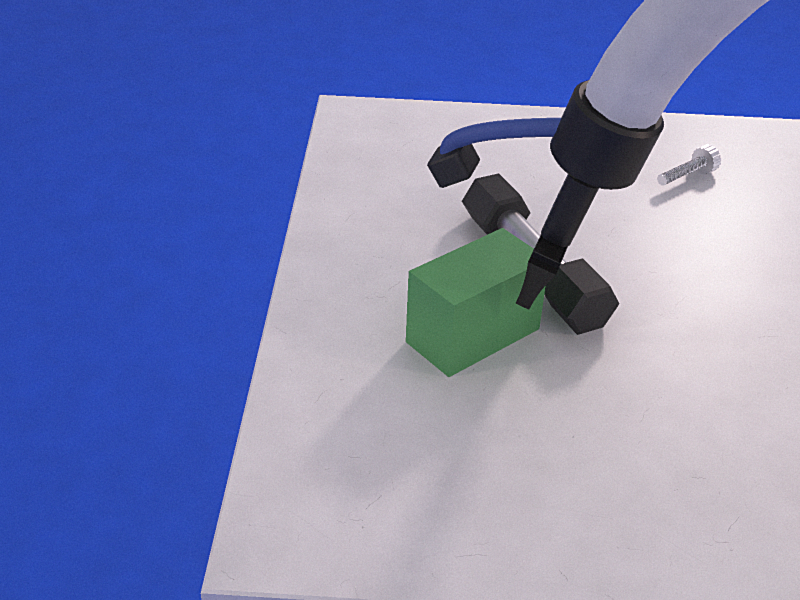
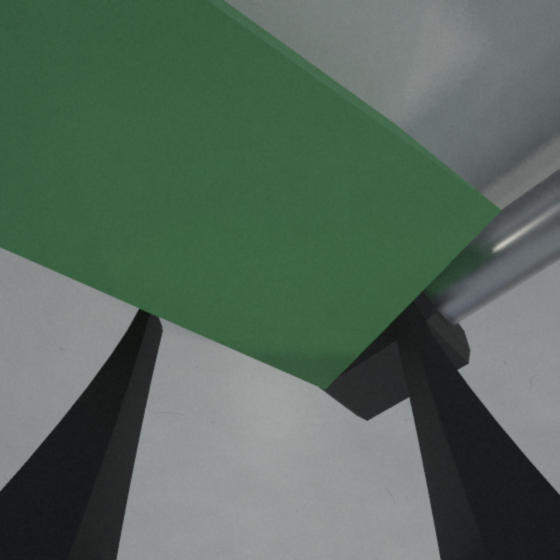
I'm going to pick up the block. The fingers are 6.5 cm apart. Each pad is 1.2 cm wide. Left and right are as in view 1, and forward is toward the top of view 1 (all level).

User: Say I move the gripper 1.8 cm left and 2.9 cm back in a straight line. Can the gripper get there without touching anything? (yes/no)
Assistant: no
